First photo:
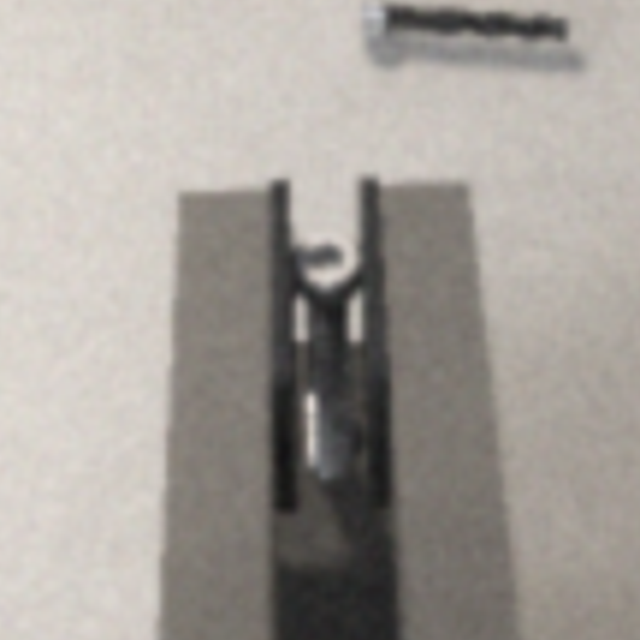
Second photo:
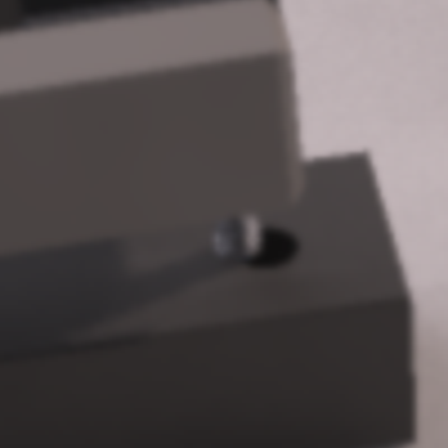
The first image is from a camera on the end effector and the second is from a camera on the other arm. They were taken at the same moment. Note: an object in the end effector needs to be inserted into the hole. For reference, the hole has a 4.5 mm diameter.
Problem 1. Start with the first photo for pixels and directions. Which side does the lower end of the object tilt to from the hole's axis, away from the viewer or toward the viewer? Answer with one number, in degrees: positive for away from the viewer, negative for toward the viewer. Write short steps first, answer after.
Lower end at [332, 459]
10 mm back along its center line: [329, 361]
If it were straight, that would be at [328, 358]
The difference has a component of 2.9 px toward the viewer
At about 12.26 px/mm, that's 2.9 / 12.26 = 0.2 mm
Its rear end leans asin(0.2 / 10) = 1° that way, so its lower end points away from the viewer
So: 1
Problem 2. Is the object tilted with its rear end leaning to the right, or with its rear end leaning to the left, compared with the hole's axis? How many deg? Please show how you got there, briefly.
Lower end at [332, 459]
10 mm back along its center line: [329, 361]
If it were straight, that would be at [328, 358]
The difference has a component of 0.9 px to the right
At about 14.88 px/mm, that's 0.9 / 14.88 = 0.1 mm
Its rear end leans asin(0.1 / 10) = 1° that way, so its lower end points to the left
So: 1° right
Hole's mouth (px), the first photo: [333, 438]
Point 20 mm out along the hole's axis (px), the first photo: [325, 232]
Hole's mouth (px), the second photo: [267, 248]
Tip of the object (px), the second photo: [237, 246]
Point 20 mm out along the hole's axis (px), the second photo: [249, 9]
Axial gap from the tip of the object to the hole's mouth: 0.4 mm
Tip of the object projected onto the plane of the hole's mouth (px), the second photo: [238, 251]
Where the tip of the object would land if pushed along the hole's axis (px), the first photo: [333, 463]
